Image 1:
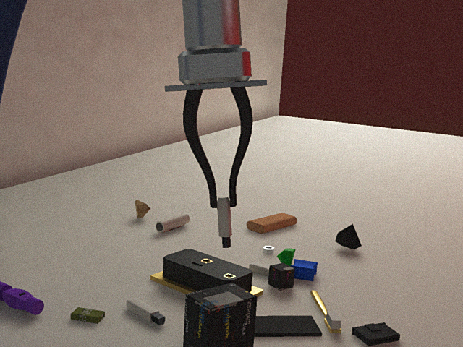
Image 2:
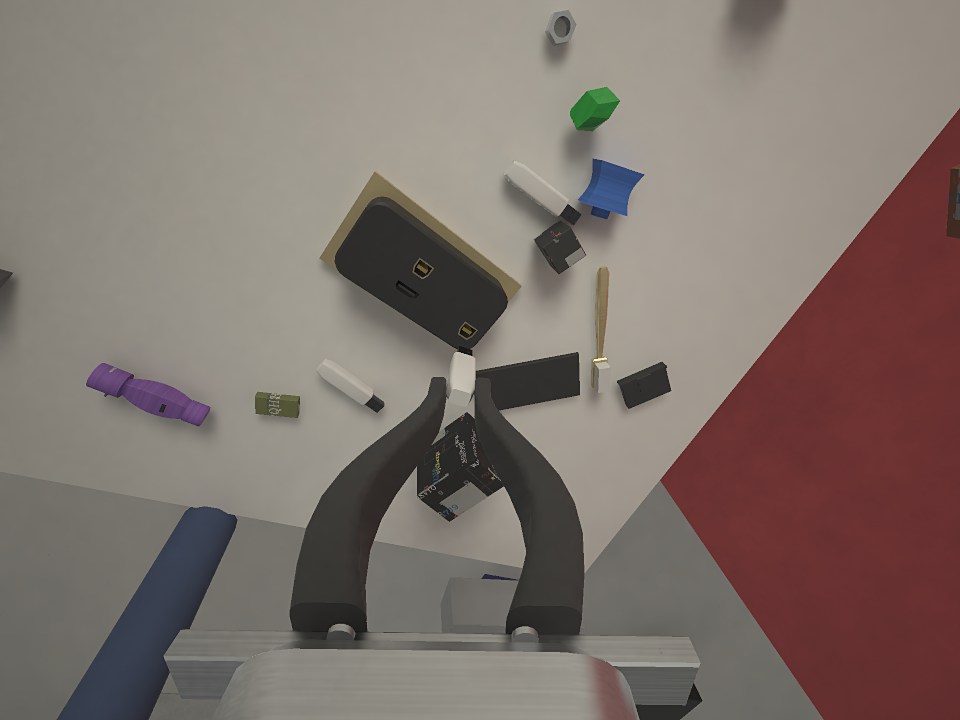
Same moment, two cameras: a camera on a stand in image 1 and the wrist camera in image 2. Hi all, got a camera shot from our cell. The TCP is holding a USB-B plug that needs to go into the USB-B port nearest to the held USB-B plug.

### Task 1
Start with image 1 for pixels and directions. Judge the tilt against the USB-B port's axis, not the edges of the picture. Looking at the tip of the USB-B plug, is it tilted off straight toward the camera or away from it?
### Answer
Toward
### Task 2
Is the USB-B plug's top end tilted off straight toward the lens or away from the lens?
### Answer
Away from the lens, 5 degrees.
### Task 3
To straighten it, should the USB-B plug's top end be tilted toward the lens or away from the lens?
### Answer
Toward the lens, 5 degrees.
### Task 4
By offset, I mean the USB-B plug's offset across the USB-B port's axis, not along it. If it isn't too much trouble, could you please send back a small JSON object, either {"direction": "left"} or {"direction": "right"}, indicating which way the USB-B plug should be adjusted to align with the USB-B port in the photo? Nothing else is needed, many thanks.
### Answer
{"direction": "right"}
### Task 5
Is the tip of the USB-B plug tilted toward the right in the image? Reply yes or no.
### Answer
yes
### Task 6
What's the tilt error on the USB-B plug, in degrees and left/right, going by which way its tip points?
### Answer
7° right
